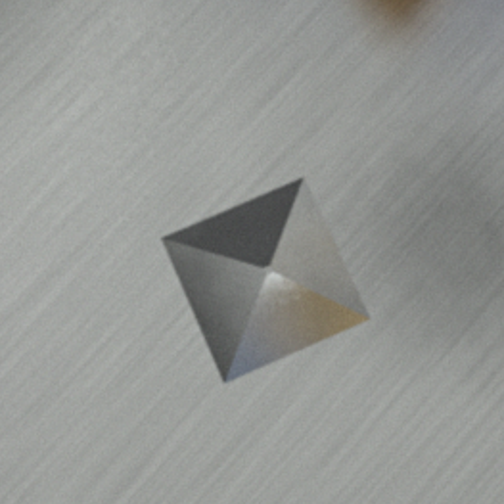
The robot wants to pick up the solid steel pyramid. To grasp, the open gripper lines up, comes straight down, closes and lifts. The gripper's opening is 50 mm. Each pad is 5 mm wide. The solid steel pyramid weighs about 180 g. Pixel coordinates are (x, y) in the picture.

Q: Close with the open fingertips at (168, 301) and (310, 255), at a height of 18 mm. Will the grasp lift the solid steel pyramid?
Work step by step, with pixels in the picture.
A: Way in: clear.
The fingers overlap it by 2 mm from their tips.
They meet a corner or a slope.
That's too steep for friction to hold.
Answer: No
